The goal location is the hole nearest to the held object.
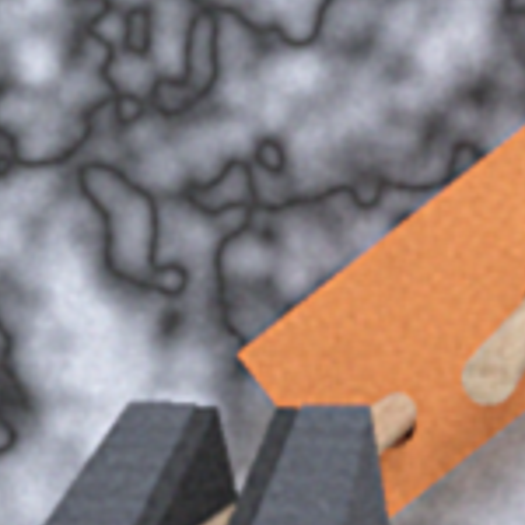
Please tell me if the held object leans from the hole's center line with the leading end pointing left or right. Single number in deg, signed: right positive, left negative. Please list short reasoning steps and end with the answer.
Leading end at [396, 412]
10 mm back along its center line: [374, 430]
If it were straight, that would be at [374, 434]
The difference has a component of 0.2 px right
At about 8.88 px/mm, that's 0.2 / 8.88 = 0.0 mm
Its rear end leans asin(0.0 / 10) = 0° that way
=> 0
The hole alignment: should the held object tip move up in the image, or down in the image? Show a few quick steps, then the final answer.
Leading end at [396, 412], hole at [392, 426]
Gap along the axis ≈ 1.1 mm
Pushed straight in, it lands at [399, 410]
Its miss has a component of 16.2 px up in the image
Scale that way ≈ 8.33 px/mm
Offset = 16.2 / 8.33 = 1.9 mm
=> down
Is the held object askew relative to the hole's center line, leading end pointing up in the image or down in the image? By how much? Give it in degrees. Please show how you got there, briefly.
Leading end at [396, 412]
10 mm back along its center line: [374, 430]
If it were straight, that would be at [374, 434]
The difference has a component of 4.6 px up in the image
At about 9.01 px/mm, that's 4.6 / 9.01 = 0.5 mm
Its rear end leans asin(0.5 / 10) = 3° that way, so its leading end points down in the image
=> down, 3°
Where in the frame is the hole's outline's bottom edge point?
[392, 448]
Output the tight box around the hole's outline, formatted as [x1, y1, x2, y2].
[371, 404, 414, 448]
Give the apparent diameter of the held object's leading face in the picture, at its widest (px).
40 px
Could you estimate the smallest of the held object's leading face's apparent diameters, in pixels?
39 px
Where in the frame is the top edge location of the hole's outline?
[392, 404]
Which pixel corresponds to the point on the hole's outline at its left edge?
[371, 426]
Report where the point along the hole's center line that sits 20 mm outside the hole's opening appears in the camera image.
[344, 475]
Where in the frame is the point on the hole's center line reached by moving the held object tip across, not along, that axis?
[390, 429]
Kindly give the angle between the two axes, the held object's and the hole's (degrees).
3°
